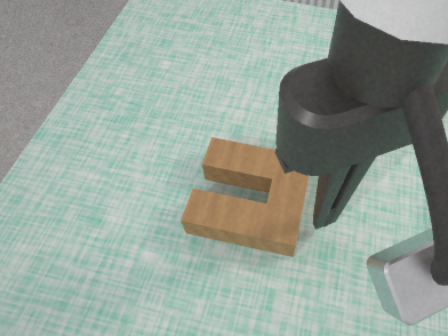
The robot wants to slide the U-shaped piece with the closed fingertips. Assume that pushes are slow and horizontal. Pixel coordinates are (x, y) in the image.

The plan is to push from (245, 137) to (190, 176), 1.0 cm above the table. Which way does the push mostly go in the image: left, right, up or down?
left

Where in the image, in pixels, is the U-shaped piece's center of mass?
(254, 195)

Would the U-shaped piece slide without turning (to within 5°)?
No
